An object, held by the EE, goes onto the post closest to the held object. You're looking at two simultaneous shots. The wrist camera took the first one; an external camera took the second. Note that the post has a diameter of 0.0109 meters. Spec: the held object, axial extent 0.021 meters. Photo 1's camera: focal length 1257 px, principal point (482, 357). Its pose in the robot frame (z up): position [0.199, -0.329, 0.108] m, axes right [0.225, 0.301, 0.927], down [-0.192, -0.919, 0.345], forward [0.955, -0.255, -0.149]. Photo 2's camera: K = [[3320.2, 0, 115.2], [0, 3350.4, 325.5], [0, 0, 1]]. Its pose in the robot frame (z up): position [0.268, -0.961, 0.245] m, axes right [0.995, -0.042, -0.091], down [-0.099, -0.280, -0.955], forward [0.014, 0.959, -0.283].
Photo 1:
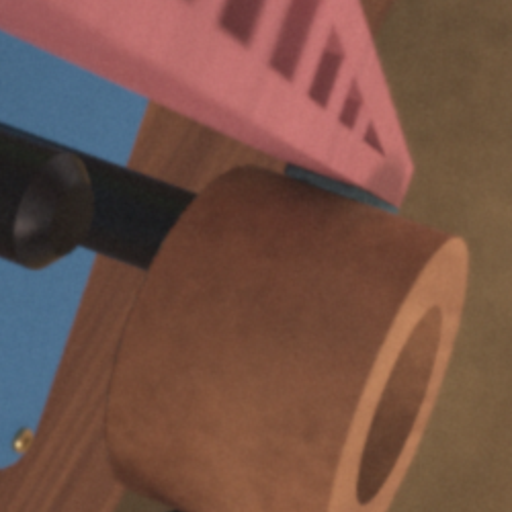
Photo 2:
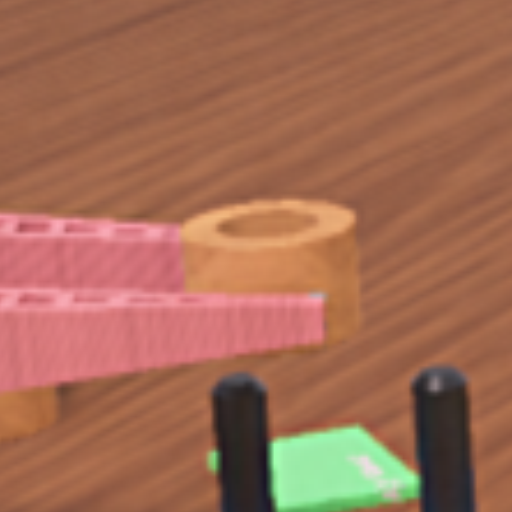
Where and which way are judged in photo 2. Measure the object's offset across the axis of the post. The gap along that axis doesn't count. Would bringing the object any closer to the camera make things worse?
Yes

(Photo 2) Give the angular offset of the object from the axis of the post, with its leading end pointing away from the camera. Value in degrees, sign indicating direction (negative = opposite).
-0.1
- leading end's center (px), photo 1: (199, 328)
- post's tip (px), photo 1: (72, 219)
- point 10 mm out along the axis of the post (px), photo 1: (173, 257)
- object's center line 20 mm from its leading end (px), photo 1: (394, 403)
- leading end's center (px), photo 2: (275, 331)
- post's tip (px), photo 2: (237, 378)
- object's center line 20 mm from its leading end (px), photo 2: (267, 227)
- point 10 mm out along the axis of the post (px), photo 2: (233, 327)
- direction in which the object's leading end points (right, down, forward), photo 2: [0.09, 0.96, 0.28]
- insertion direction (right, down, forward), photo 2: [0.09, 0.95, 0.28]
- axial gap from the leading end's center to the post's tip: 10.9 mm
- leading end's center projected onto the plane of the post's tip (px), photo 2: (280, 386)
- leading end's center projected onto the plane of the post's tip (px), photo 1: (96, 289)

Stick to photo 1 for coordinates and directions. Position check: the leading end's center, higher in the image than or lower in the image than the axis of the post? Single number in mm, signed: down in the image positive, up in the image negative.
5.2
